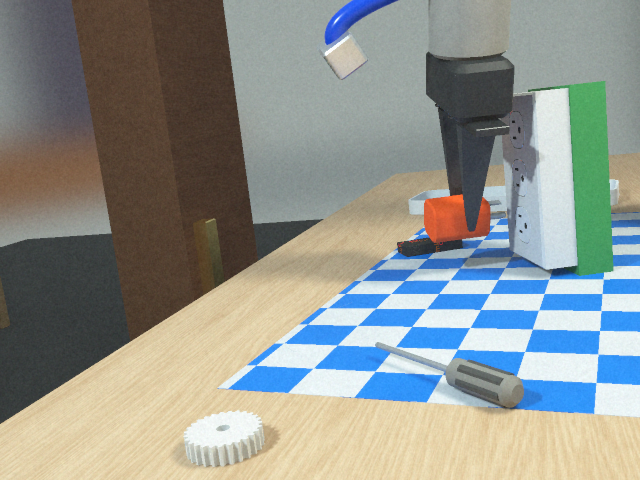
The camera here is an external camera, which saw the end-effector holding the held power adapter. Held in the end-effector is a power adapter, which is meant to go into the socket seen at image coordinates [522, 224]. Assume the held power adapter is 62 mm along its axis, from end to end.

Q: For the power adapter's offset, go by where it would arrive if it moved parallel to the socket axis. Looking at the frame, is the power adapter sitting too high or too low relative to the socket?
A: Too high
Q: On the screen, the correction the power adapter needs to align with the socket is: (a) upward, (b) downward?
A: (b) downward
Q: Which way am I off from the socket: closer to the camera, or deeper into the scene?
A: Deeper into the scene.
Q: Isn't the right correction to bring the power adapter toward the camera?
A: Yes
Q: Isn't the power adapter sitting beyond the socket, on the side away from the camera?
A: Yes
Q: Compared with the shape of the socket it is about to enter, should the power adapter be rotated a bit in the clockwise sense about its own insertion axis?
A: No
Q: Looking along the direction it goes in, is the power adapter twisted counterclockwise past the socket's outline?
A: No.
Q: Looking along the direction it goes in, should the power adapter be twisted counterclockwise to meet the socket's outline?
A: Yes.
